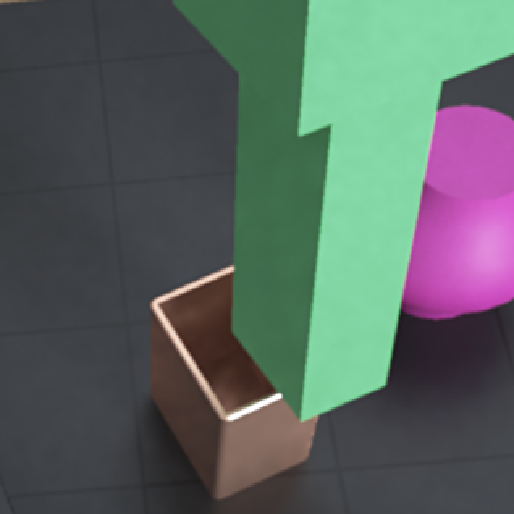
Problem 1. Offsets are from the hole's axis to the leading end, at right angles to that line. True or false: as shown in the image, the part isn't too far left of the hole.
True
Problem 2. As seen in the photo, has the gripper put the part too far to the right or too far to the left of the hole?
It has put it too far to the right.
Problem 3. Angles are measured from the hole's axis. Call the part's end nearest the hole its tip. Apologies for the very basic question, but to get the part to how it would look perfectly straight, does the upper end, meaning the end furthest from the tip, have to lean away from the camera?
No
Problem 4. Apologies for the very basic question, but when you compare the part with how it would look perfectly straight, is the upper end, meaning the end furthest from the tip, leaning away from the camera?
Yes
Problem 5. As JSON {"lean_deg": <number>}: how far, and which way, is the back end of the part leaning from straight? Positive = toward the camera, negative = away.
{"lean_deg": -8}
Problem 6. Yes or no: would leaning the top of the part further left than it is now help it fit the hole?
no
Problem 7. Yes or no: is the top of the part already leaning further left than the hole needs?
yes
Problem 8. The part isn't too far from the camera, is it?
No, it isn't.
